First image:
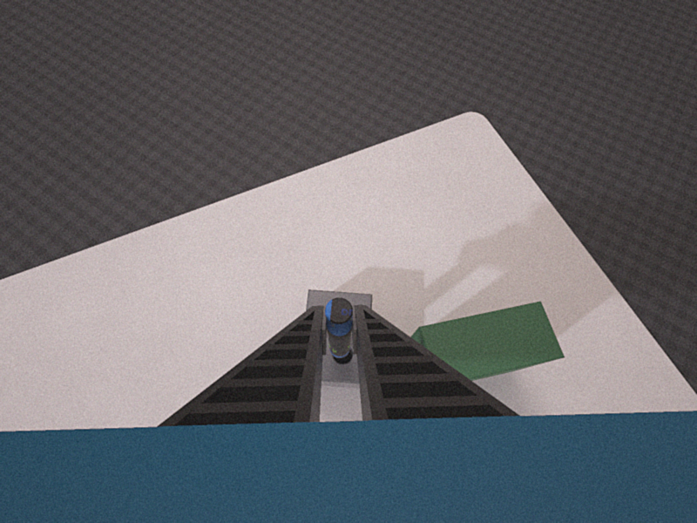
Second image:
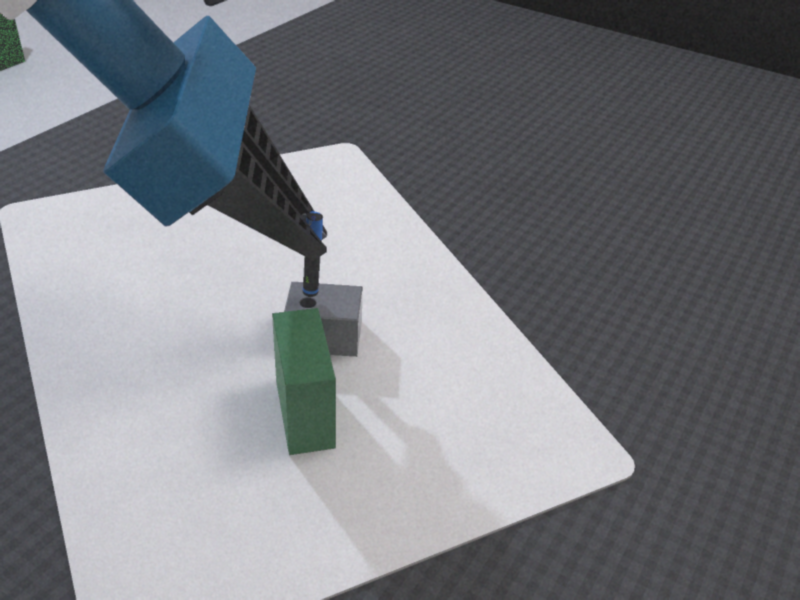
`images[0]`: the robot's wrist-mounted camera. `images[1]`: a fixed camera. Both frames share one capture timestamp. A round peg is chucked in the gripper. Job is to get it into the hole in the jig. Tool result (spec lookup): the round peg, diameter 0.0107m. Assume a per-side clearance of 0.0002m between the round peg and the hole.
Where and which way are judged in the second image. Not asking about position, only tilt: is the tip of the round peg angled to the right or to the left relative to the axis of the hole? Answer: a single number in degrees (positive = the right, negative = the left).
-4

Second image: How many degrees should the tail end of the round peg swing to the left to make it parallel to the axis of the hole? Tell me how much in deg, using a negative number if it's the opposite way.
4

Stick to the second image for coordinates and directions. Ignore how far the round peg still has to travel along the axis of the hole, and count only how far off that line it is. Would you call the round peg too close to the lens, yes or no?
No
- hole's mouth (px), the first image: (343, 353)
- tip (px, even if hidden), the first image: (339, 348)
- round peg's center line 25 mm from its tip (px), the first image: (339, 336)
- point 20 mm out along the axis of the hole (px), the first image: (343, 347)
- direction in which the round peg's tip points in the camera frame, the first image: [-0.02, 0.44, 0.90]
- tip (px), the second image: (310, 292)
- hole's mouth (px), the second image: (308, 302)
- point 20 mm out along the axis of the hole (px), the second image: (307, 279)
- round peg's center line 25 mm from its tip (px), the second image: (312, 263)
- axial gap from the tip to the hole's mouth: 7 mm
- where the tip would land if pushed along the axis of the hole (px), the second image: (310, 300)
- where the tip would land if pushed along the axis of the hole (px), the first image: (339, 350)
